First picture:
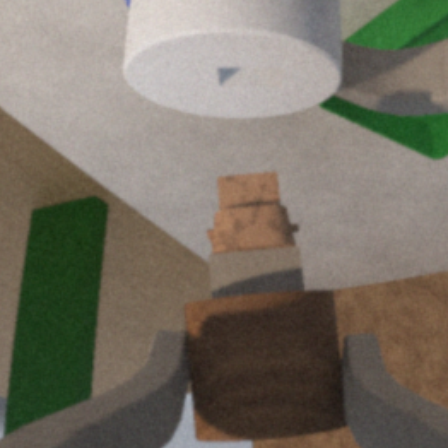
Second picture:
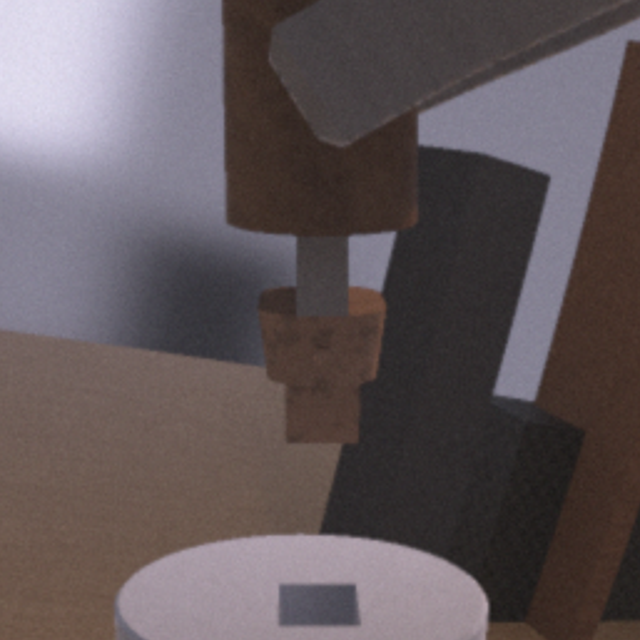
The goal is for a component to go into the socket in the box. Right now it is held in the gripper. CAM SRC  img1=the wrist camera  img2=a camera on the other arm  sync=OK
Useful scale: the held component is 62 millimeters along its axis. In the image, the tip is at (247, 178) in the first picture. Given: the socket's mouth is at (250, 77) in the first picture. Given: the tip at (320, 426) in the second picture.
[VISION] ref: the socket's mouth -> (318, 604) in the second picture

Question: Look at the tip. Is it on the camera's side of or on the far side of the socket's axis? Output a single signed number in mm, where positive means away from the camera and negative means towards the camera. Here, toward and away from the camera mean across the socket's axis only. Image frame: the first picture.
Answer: -0.2
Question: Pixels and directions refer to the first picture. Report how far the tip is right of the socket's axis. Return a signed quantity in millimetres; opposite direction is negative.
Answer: 0.0
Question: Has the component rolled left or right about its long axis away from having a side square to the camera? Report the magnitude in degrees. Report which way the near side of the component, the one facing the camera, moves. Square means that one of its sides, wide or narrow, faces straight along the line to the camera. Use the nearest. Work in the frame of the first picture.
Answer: 0°
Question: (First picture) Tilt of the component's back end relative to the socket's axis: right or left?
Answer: Right
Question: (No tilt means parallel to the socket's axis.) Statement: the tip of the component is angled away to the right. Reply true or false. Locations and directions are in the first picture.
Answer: false
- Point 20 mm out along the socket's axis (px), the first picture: (248, 150)
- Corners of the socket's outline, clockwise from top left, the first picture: (216, 67), (282, 68), (281, 87), (219, 86)
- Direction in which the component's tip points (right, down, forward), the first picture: [-0.09, -0.96, 0.27]
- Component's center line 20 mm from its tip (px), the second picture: (321, 289)
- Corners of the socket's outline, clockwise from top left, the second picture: (279, 584), (355, 584), (361, 626), (276, 626)
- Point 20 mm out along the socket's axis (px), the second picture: (319, 476)
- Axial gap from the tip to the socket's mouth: 27.5 mm
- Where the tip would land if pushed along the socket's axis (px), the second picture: (319, 604)
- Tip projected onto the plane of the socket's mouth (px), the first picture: (250, 77)
